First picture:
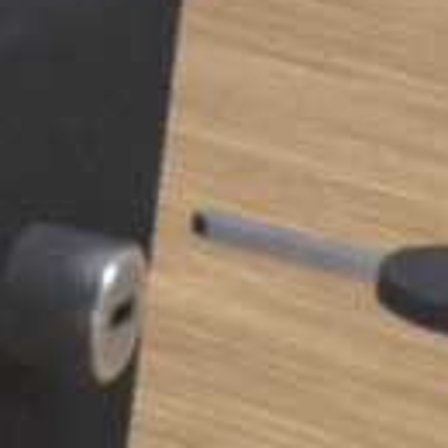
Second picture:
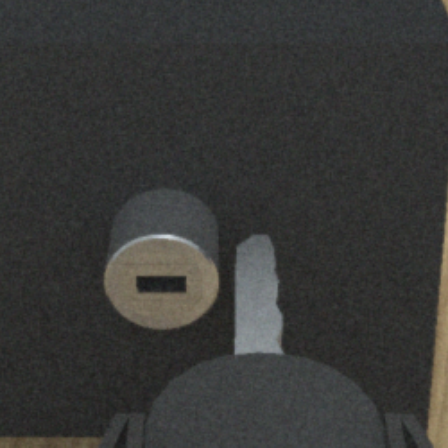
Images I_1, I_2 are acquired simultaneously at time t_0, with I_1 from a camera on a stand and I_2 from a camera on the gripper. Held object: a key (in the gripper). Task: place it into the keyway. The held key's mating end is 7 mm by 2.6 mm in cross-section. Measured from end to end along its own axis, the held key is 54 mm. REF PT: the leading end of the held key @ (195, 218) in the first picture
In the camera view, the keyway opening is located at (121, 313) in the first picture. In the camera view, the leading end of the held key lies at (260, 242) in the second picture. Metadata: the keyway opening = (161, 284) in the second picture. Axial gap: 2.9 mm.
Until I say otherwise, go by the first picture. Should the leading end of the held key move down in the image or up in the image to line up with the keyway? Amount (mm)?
13.6 mm down

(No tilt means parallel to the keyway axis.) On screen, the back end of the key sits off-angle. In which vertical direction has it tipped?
Down

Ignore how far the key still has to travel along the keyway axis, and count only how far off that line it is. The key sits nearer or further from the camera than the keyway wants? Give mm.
Further, 11.2 mm.

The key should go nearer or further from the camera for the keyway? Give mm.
Nearer, 11.2 mm.

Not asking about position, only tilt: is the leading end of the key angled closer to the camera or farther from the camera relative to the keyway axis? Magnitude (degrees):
0 deg
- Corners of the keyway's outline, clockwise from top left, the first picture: (111, 309), (134, 294), (131, 318), (108, 333)
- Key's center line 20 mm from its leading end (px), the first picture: (341, 257)
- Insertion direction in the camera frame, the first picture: [-0.93, -0.19, 0.31]
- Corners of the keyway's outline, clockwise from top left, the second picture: (136, 275), (186, 275), (186, 292), (136, 292)
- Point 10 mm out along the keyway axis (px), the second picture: (158, 326)
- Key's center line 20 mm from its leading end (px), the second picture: (262, 333)
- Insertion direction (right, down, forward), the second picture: [0.00, -0.39, 0.92]
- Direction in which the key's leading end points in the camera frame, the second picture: [0.02, -0.42, 0.91]
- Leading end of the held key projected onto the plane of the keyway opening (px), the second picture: (259, 231)
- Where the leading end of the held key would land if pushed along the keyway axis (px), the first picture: (173, 214)
